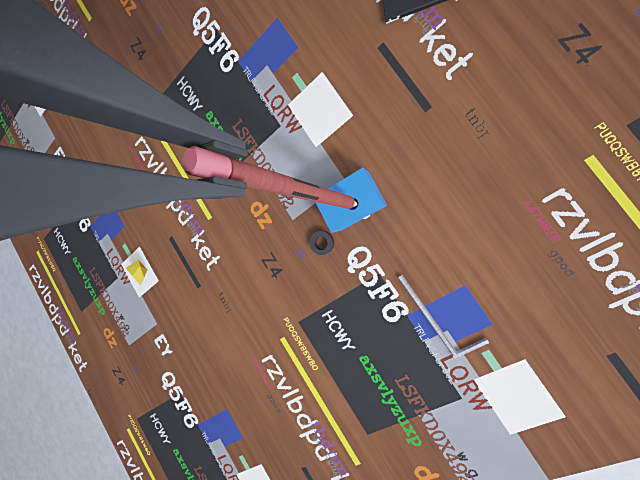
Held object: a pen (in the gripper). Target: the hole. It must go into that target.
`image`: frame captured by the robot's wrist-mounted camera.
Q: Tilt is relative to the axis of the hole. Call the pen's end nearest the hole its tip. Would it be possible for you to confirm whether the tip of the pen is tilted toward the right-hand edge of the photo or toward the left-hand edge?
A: It is tilted toward the right-hand edge.
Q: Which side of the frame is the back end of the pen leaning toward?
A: Left
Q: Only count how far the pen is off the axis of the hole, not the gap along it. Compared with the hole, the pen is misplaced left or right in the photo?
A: Right
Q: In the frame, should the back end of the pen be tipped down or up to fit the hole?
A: down
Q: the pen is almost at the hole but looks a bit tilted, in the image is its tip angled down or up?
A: its tip is angled down.
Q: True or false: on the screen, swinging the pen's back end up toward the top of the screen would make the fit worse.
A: True
